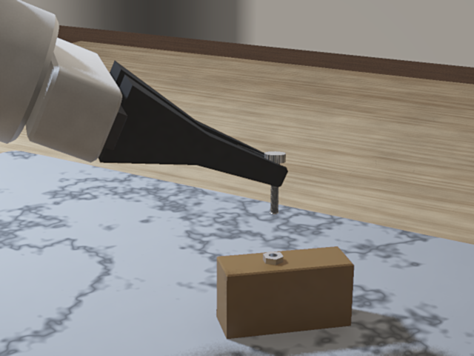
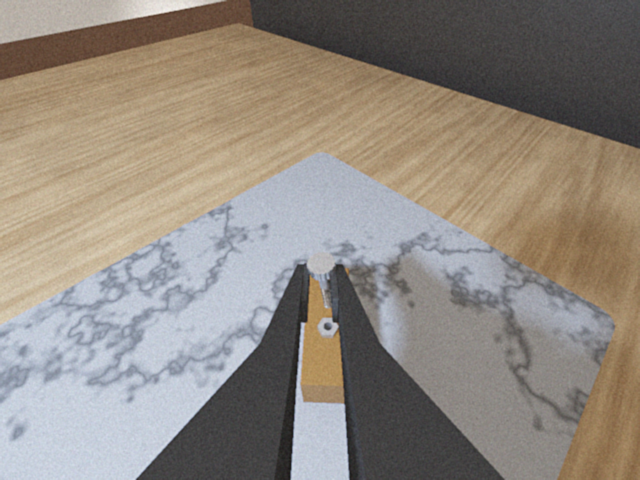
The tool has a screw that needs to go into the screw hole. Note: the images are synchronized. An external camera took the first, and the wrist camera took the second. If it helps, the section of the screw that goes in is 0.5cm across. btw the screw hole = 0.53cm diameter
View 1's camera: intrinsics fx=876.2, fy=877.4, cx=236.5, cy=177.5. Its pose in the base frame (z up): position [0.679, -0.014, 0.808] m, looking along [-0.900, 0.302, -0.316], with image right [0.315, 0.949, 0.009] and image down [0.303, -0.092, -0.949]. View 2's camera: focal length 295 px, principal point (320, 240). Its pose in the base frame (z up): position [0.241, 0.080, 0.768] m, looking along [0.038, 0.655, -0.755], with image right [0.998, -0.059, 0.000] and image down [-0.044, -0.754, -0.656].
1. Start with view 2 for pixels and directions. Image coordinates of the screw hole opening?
(327, 326)
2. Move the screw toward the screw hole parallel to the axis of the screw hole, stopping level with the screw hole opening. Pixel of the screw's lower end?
(327, 326)
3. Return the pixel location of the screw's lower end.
(328, 304)
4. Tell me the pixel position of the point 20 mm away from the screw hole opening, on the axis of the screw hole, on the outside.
(328, 309)
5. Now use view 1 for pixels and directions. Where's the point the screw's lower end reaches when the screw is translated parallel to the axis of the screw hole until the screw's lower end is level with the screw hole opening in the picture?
(273, 255)
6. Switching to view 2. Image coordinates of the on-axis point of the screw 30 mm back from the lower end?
(322, 268)
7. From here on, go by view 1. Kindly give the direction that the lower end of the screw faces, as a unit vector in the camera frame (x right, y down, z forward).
[-0.01, 0.98, 0.20]
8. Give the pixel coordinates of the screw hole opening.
(273, 255)
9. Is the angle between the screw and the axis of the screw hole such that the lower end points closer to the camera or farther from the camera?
Closer
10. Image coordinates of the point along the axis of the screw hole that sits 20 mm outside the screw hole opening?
(273, 222)
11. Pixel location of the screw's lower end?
(274, 213)
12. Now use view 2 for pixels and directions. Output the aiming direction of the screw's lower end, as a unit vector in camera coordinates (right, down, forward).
[0.12, 0.67, 0.73]
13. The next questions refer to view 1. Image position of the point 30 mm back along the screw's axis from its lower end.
(275, 160)
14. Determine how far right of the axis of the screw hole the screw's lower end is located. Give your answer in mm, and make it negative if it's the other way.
+0.1
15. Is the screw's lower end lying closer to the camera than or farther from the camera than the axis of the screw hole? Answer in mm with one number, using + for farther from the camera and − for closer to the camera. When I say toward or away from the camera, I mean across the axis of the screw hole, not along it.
0.0
